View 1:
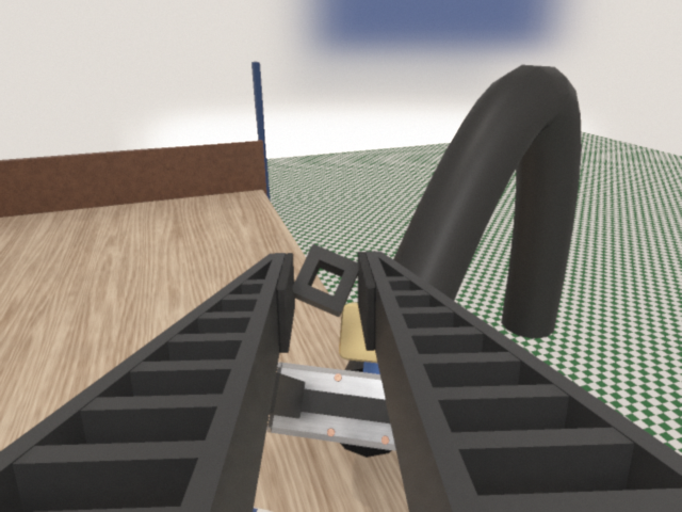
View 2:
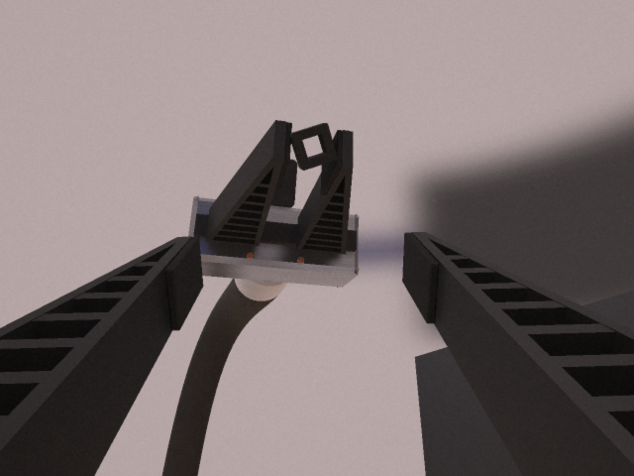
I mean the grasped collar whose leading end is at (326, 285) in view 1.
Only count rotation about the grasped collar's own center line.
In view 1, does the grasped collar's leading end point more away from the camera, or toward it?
Away

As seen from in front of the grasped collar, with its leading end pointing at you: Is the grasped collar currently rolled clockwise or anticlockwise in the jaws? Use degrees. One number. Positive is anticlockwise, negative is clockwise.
25
